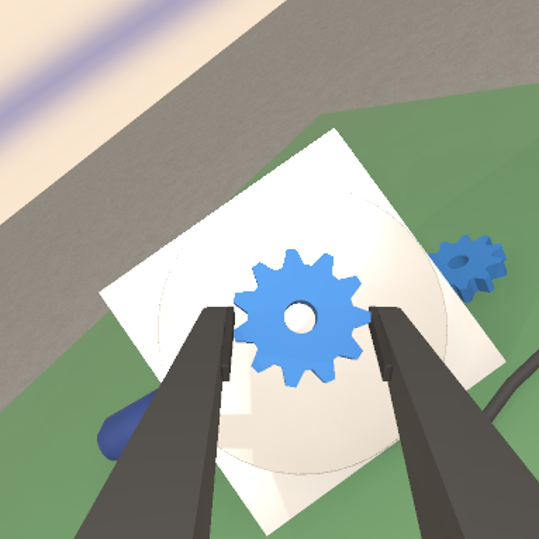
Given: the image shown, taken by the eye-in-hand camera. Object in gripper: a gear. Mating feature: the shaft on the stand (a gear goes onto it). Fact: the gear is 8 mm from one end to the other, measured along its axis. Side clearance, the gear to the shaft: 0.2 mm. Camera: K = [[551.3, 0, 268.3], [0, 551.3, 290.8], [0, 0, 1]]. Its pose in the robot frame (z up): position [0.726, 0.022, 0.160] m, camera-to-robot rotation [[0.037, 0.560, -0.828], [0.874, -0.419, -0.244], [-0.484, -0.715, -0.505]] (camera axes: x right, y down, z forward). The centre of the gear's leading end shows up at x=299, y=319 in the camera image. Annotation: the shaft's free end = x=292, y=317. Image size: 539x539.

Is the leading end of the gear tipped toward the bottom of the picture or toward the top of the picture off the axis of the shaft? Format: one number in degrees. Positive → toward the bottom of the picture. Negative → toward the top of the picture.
4.3
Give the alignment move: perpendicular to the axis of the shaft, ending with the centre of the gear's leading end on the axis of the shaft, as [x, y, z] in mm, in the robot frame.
[-0.6, -0.6, 1.2]
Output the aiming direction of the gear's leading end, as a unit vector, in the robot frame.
[-0.74, -0.30, -0.60]
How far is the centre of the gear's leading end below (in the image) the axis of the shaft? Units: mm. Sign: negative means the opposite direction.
1
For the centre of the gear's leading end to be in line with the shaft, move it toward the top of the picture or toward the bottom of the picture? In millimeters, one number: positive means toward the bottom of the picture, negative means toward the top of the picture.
-1
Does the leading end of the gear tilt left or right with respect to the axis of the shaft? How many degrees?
0.2° left
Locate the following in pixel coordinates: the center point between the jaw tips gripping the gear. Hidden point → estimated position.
x=301, y=313
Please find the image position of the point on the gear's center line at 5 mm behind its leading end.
x=300, y=317
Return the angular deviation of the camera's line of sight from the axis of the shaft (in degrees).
2.6
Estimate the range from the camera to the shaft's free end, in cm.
17.5 cm
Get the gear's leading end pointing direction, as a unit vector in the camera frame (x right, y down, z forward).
[0.00, 0.14, 0.99]
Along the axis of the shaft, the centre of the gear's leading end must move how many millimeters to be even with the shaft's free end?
Unclear when looking along the axis: probably 9 to 27 mm. A look from the side would settle it.
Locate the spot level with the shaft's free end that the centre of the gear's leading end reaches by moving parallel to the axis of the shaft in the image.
x=296, y=320
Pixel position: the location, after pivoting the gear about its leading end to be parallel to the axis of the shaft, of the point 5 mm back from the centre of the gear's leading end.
x=300, y=319
